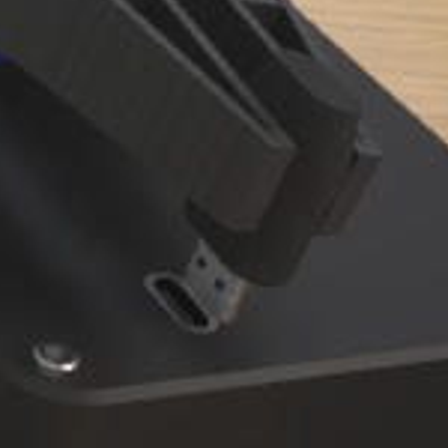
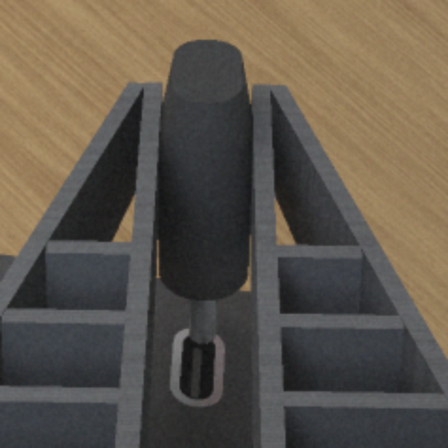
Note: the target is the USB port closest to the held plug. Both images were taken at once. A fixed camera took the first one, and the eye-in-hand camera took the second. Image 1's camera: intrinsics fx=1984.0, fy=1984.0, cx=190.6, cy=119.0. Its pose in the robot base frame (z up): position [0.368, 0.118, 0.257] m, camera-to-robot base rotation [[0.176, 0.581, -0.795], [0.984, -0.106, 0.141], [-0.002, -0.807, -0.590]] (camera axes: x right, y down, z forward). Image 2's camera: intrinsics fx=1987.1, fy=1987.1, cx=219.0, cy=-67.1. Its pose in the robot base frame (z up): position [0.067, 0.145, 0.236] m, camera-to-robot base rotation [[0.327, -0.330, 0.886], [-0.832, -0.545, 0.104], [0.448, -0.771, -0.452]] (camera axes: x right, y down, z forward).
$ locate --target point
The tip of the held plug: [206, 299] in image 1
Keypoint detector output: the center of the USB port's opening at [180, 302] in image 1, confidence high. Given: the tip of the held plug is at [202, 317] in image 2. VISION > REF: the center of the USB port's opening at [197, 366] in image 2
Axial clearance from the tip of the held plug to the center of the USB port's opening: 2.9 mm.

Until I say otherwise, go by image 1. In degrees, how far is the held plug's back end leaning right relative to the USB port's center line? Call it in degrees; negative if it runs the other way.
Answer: 8
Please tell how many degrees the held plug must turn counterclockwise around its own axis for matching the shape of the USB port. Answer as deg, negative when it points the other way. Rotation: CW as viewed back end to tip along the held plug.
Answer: -2
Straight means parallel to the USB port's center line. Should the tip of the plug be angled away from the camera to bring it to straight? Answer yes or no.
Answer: yes
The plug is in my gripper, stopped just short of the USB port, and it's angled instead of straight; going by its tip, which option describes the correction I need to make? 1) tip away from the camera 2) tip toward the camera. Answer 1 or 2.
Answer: 1
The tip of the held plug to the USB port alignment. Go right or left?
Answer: Left
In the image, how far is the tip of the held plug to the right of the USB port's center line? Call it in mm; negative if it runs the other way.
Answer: 2.4
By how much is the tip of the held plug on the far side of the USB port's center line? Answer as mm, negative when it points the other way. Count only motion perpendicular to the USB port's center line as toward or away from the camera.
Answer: -2.7
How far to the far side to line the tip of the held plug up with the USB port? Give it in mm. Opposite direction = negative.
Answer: 2.7
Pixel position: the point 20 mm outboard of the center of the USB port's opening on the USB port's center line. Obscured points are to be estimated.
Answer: [232, 137]
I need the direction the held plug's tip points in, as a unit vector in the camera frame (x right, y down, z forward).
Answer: [-0.40, 0.82, 0.40]
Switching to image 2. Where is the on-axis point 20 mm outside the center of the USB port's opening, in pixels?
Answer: [233, 195]
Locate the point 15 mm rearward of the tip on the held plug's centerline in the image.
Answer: [205, 182]
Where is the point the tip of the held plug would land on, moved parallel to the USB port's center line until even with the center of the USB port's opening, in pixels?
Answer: [198, 340]
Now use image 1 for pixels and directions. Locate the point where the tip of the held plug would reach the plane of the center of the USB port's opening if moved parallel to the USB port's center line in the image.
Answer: [199, 322]
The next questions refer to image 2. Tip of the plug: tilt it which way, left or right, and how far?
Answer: 9° to the left
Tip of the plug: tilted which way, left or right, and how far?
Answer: 9° to the right
